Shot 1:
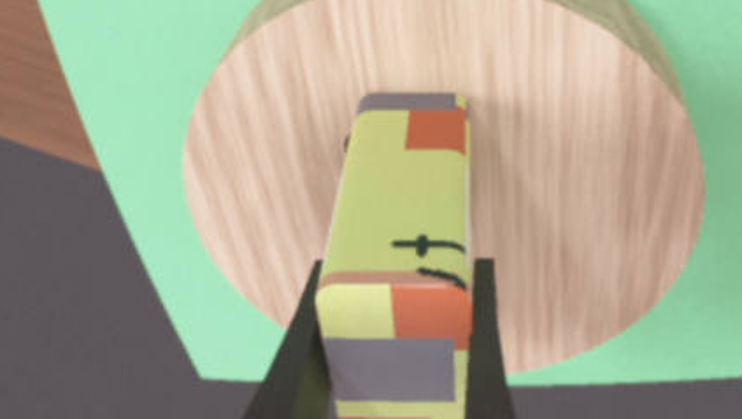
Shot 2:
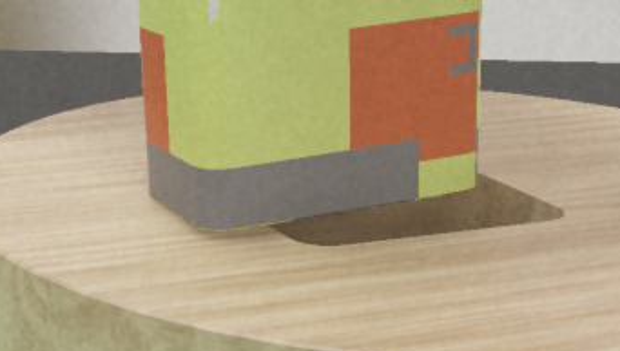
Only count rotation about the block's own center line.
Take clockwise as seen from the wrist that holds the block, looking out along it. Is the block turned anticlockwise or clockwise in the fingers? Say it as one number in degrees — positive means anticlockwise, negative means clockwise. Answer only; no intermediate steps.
-4

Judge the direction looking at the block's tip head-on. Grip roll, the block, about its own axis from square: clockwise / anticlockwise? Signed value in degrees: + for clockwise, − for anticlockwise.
-4

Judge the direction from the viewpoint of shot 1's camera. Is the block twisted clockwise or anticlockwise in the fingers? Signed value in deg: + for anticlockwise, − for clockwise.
-4
